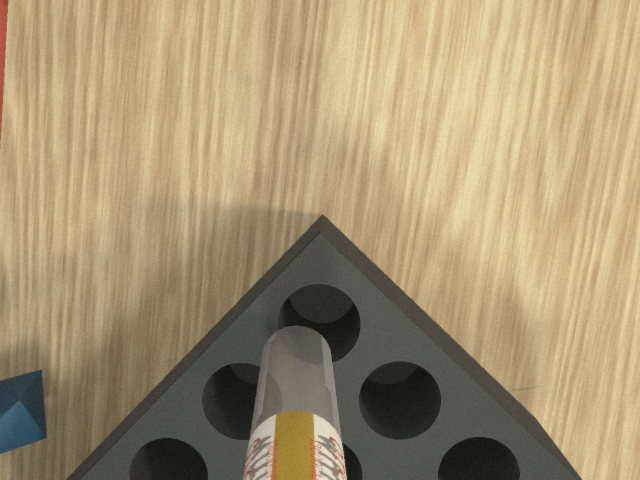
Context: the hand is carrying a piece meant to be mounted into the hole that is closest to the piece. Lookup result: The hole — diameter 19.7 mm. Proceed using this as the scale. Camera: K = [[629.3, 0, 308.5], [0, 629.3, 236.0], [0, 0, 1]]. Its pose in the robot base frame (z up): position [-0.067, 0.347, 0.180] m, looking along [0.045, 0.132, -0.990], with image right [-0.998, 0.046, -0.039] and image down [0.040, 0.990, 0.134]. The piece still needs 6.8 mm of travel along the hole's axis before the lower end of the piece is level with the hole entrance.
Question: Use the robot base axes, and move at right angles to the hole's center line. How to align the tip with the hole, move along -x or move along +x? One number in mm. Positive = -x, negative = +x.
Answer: +5.2
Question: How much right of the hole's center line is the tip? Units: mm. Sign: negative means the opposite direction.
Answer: -4.2
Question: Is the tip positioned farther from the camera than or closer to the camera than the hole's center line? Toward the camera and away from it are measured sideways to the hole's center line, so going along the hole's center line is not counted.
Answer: farther
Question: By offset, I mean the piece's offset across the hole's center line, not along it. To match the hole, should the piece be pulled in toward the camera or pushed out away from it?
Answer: Pulled in
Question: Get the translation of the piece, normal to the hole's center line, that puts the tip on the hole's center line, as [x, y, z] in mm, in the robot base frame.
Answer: [-5.2, -5.4, 0.0]
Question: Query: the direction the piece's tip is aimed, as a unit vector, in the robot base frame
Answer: [0.05, -0.08, -1.00]
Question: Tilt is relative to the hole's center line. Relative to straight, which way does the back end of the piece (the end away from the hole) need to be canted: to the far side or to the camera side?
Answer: Camera side
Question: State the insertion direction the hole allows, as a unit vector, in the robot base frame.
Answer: [0.00, 0.00, -1.00]
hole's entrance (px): (319, 324)
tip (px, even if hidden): (296, 356)
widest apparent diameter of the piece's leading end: 62 px
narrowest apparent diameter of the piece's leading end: 58 px
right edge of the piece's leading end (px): (327, 360)
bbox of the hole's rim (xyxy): [278, 284, 360, 364]
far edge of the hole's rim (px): (313, 364)
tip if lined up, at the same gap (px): (318, 332)
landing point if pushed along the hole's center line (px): (298, 347)
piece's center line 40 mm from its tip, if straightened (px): (282, 435)
